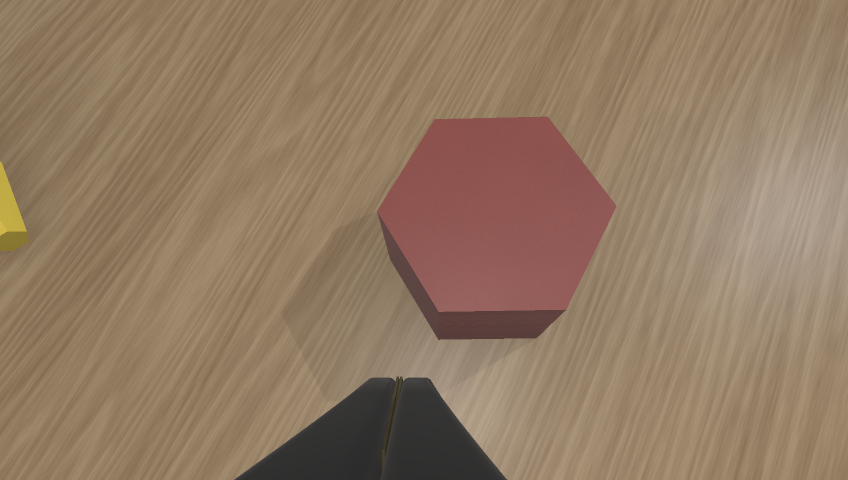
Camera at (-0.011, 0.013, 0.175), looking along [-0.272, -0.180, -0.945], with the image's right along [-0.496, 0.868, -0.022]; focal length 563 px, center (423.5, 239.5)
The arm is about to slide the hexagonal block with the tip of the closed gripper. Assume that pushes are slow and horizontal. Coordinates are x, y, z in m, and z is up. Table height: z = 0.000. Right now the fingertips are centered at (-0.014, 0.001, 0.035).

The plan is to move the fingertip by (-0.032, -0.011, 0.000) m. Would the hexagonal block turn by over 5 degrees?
Yes.

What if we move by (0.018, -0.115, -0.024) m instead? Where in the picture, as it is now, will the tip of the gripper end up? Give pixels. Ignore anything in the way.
(51, 261)

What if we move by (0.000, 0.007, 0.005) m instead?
(423, 410)

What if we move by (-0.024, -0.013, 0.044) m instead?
(387, 223)

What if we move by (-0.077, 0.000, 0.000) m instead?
(541, 145)

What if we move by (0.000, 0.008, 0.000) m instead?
(428, 413)

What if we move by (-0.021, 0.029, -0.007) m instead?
(542, 381)

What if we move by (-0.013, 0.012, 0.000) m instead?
(468, 372)
